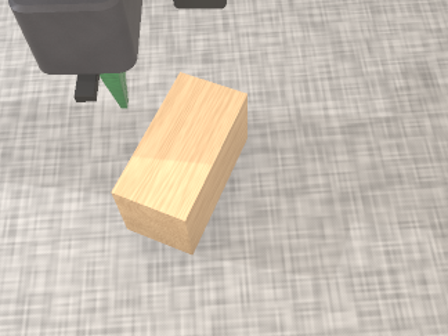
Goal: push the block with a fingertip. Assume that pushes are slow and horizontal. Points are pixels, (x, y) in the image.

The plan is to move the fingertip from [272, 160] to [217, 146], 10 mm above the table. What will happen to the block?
It slides, and turns counterclockwise by about 20° (seen from above).
